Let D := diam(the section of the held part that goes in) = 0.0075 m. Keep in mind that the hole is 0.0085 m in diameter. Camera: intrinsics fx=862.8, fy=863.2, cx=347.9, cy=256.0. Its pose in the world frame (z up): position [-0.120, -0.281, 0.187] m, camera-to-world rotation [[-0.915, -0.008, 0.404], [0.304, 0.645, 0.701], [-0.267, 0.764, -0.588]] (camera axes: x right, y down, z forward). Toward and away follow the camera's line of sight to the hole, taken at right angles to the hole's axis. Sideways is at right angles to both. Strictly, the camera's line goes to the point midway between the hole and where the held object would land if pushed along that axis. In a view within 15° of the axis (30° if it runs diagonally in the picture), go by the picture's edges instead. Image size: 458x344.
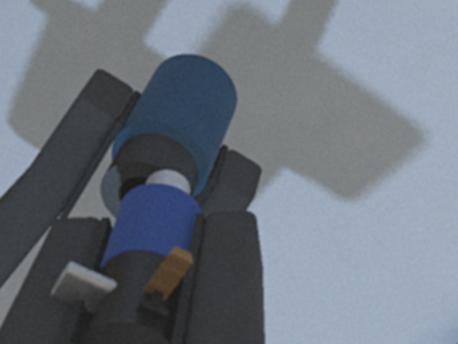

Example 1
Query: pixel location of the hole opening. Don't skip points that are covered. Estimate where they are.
(143, 198)

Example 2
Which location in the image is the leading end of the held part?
(168, 187)

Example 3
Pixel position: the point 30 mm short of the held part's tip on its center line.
(139, 307)

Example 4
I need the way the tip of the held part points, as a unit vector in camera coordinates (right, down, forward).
[-0.02, -0.64, 0.77]

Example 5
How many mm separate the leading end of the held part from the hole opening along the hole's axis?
3.3 mm

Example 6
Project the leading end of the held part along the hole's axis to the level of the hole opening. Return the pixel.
(173, 176)

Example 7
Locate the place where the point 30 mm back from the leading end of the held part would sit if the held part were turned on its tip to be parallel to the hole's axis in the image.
(113, 306)

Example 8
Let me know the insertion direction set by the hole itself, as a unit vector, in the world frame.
[0.22, 0.16, -0.96]

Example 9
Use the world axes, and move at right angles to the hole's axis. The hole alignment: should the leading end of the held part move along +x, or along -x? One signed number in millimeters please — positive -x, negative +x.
-7.1

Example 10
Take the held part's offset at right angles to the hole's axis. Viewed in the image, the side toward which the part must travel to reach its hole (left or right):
Left

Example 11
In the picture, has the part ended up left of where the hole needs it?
No

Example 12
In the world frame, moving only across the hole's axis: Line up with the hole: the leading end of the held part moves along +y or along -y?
+y

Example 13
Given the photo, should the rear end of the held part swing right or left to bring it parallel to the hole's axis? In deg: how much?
left, 6°

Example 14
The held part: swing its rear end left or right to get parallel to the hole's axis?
left

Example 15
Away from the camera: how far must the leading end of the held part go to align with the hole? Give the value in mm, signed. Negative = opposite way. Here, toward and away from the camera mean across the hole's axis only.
7.3

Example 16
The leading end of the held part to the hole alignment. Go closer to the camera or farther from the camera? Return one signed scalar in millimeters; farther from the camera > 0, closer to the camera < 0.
7.3

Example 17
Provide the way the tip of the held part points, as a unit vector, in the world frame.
[0.33, 0.12, -0.93]
